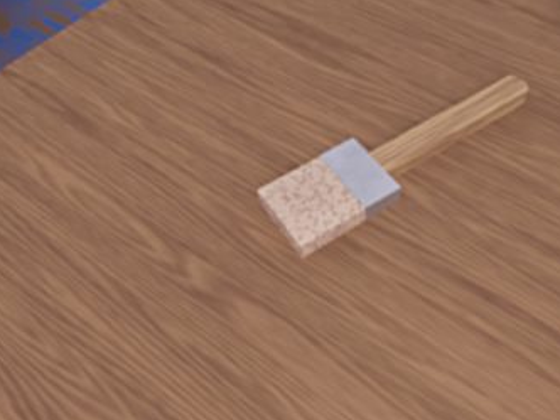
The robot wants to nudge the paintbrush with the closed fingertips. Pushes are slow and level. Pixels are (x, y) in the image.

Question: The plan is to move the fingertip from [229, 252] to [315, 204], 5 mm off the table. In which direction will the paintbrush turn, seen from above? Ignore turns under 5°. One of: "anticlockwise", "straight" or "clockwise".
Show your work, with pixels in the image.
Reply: In the image, it goes mostly right.
The center of mass is at [382, 164].
The push's line passes through the center of mass.
Pushing right, through the center of mass, slides it with almost no turn.
Answer: straight
